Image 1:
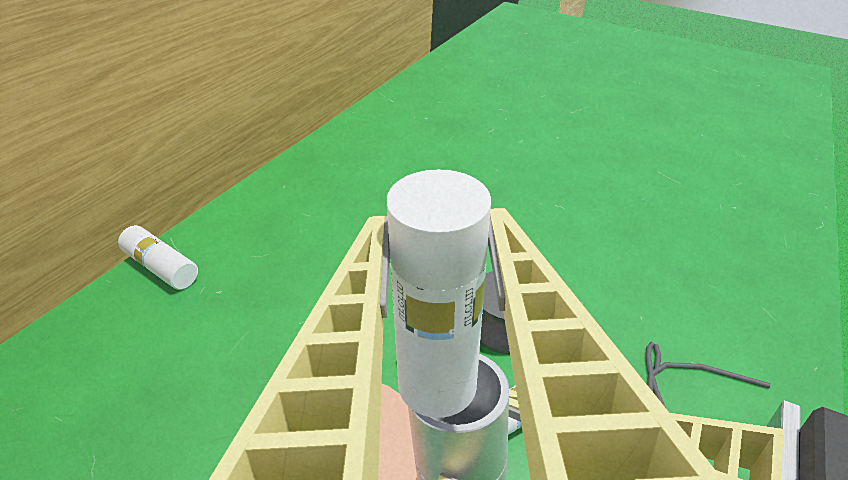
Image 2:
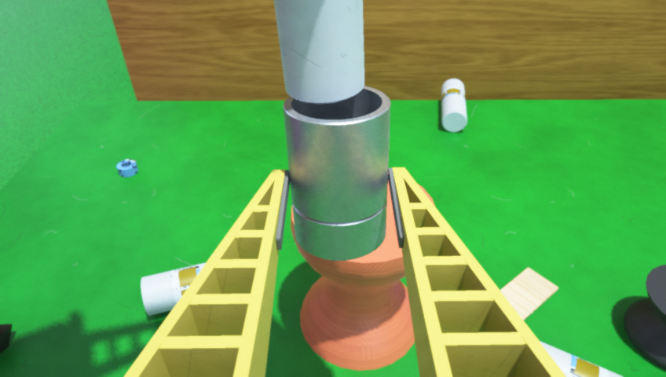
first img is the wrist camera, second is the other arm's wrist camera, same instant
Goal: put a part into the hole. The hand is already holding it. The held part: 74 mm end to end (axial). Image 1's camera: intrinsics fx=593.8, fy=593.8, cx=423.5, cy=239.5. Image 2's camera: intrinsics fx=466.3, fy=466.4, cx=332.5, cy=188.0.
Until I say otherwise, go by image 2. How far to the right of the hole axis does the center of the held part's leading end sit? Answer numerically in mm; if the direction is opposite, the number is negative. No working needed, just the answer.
-3

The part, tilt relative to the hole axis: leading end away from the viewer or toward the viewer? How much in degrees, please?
Away, 4°

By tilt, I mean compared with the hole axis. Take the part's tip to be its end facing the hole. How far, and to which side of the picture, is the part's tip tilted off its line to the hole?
2° to the right

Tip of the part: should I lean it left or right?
Left.

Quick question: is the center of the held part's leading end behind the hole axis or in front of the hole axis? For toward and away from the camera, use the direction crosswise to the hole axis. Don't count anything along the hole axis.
Behind

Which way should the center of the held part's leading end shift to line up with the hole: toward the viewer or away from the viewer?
Toward
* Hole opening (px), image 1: [457, 387]
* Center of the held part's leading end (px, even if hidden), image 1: [437, 385]
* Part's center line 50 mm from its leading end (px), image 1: [438, 271]
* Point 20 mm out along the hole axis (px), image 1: [455, 345]
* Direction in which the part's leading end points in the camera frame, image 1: [0.01, 0.76, 0.65]
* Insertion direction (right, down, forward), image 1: [0.07, 0.80, 0.60]
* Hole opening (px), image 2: [336, 101]
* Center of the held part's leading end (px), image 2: [325, 88]
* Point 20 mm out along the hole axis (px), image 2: [334, 35]
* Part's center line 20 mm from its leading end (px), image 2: [320, 24]
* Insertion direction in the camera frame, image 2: [0.03, 0.85, 0.53]
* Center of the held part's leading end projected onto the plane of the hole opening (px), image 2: [325, 95]
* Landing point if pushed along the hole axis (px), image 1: [437, 390]
